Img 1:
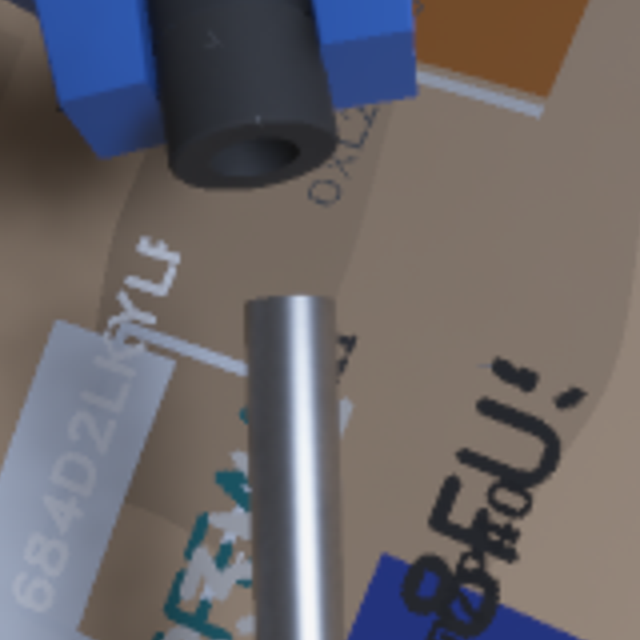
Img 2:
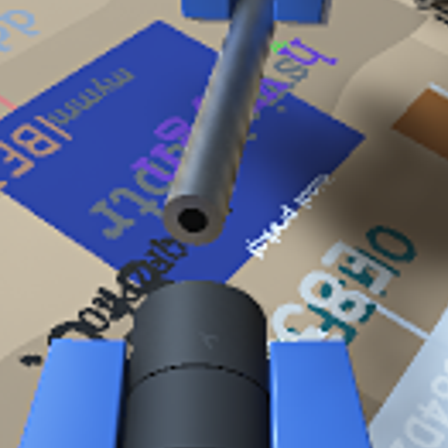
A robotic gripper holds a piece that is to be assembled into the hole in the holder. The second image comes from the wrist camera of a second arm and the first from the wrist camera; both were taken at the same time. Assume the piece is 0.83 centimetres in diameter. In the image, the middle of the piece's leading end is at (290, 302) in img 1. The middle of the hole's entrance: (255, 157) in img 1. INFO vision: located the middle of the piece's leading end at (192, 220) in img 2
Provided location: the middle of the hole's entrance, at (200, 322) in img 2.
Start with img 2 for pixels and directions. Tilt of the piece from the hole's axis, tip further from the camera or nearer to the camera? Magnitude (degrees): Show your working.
Tip at (192, 220)
50 mm back along its center line: (244, 52)
If it were straight, that would be at (200, 16)
The difference has a component of 31.4 px further from the camera
At about 4.81 px/mm, that's 31.4 / 4.81 = 6.5 mm
Its tail end leans asin(6.5 / 50) = 7° that way, so its tip points nearer to the camera
=> 7° nearer

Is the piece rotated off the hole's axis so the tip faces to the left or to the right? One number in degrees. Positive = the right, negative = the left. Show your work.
Tip at (192, 220)
50 mm back along its center line: (244, 52)
If it were straight, that would be at (200, 16)
The difference has a component of 45.7 px to the right
At about 5.78 px/mm, that's 45.7 / 5.78 = 7.9 mm
Its tail end leans asin(7.9 / 50) = 9° that way, so its tip points to the left
=> -9

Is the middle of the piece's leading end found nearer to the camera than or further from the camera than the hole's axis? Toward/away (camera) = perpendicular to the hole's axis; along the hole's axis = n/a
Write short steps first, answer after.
Img 2: tip at (192, 220), hole at (200, 322)
Img 1: tip at (290, 302), hole at (255, 157)
Let g be the gap along the axis, d the offset away from img 2's camera, and s the offset to the right in img 2
s ≈ -1.3 mm
In img 2 it looks 13.5 mm out along the axis: 0.77 g - 0.64 d = 13.5
In img 1 it looks 13.6 mm out along the axis: 0.91 g + 0.41 d + 0.06 s = 13.6
Solving: g = 15.9 mm, d = -2.0 mm
=> nearer

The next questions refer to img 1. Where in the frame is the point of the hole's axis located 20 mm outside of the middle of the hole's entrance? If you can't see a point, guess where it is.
(287, 352)

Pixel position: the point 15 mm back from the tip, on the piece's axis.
(294, 466)

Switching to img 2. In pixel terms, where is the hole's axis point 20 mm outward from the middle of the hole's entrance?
(202, 210)

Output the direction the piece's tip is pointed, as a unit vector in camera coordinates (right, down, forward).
[-0.14, 0.51, -0.85]

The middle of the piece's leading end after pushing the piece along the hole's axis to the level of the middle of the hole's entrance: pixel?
(189, 311)

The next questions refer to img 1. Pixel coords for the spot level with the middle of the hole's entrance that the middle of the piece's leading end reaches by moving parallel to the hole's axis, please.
(263, 146)

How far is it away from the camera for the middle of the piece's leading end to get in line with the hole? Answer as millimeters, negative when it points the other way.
2.2
